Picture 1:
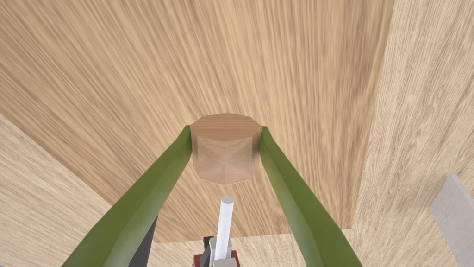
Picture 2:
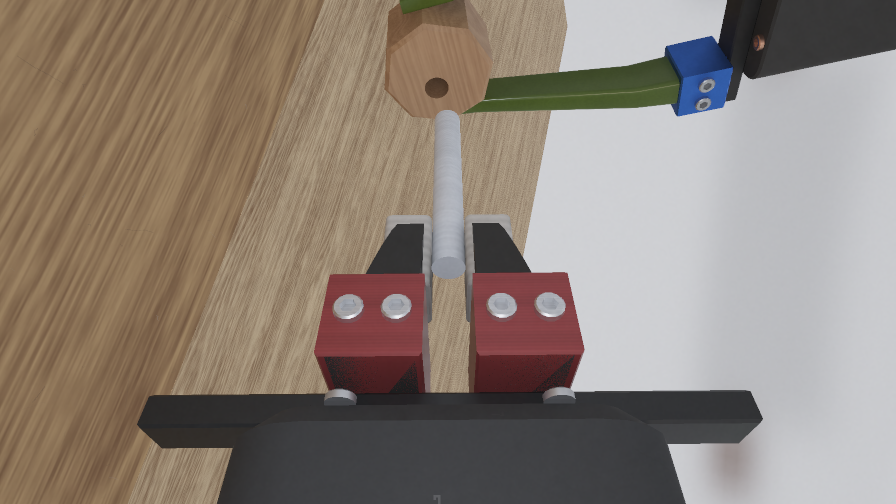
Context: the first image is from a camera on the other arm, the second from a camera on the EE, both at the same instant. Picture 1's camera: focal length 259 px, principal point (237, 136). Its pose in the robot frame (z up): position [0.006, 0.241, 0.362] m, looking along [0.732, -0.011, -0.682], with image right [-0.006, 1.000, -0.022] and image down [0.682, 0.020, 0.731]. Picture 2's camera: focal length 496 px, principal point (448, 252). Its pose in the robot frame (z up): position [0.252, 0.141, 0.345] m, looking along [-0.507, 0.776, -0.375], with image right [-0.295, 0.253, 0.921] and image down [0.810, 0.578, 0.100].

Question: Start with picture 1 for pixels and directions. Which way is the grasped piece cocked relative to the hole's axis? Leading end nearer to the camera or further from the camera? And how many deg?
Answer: 1.5° nearer

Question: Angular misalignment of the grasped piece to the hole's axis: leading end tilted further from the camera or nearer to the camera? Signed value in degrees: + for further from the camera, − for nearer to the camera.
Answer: -1.5

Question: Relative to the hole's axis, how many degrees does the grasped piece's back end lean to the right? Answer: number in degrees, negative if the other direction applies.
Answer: -5.9

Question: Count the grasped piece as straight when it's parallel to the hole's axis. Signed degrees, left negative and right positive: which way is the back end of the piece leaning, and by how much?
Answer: -5.9°

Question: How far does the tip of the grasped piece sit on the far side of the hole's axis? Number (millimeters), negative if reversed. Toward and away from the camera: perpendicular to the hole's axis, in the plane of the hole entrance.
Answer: -3.0

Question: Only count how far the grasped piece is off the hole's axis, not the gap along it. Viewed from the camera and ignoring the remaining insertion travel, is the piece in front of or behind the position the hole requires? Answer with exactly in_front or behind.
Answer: in_front

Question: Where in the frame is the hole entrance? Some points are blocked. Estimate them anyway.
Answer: (232, 166)

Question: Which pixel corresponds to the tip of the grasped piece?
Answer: (227, 199)

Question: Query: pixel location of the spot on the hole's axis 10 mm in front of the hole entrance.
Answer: (232, 180)

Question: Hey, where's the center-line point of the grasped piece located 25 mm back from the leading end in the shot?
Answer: (223, 229)

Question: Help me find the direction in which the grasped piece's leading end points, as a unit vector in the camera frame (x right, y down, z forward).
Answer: [0.12, -0.88, -0.46]

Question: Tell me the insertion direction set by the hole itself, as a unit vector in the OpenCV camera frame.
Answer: [0.01, -0.90, -0.44]

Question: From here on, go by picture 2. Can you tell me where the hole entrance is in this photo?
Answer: (436, 88)

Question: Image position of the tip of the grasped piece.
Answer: (447, 121)

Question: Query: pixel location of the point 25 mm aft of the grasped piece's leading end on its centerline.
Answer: (447, 172)

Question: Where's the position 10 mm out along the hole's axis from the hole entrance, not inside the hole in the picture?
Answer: (437, 106)

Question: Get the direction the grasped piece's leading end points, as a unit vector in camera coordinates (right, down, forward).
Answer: [-0.01, -0.73, 0.68]

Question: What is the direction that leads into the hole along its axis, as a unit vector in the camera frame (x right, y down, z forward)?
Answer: [-0.05, -0.79, 0.61]

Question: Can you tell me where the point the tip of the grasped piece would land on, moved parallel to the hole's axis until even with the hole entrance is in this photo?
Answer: (443, 79)

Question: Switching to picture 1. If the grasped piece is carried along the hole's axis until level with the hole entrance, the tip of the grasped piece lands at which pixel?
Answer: (227, 168)

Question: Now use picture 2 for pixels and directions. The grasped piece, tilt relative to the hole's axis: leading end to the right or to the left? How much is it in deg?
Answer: 2.4° right

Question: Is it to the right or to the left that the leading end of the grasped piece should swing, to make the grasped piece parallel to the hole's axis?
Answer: Left
